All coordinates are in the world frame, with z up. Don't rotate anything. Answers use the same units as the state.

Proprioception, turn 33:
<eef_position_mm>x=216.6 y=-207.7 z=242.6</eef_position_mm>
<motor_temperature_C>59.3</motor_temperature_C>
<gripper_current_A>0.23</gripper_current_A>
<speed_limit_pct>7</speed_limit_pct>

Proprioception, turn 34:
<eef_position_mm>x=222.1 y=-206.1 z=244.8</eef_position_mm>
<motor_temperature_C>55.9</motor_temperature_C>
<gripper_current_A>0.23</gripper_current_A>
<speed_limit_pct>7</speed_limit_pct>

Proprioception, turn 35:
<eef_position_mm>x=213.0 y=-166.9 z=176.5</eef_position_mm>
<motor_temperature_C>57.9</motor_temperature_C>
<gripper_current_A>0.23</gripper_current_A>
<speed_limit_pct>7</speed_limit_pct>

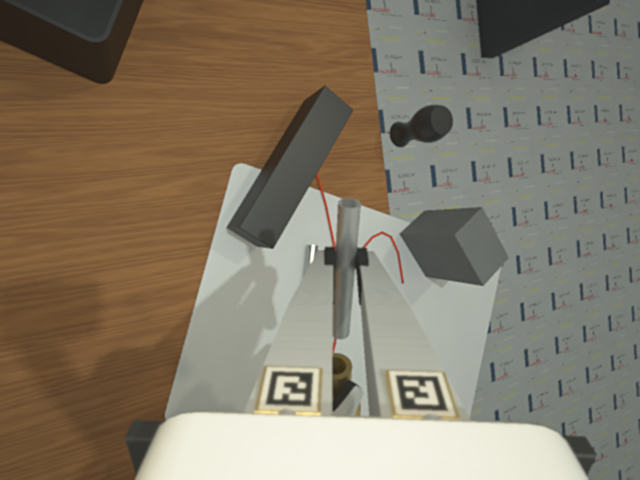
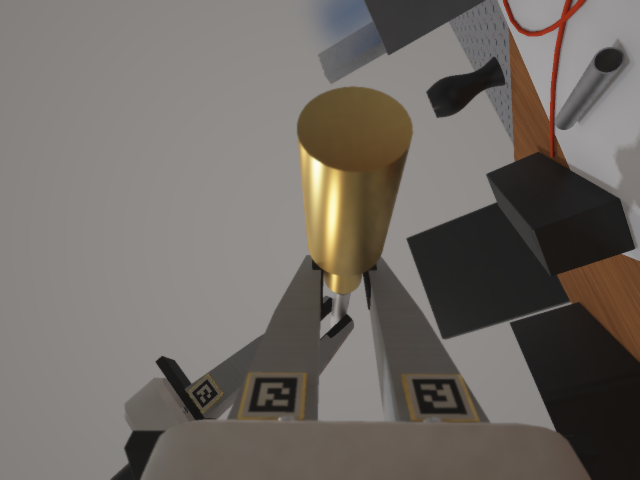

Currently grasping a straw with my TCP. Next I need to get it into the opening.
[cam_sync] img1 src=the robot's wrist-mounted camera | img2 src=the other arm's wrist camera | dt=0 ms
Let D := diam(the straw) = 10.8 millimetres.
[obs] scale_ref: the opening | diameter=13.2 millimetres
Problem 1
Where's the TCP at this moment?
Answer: x=213.0 y=-166.9 z=176.5
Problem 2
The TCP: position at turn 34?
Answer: x=222.1 y=-206.1 z=244.8
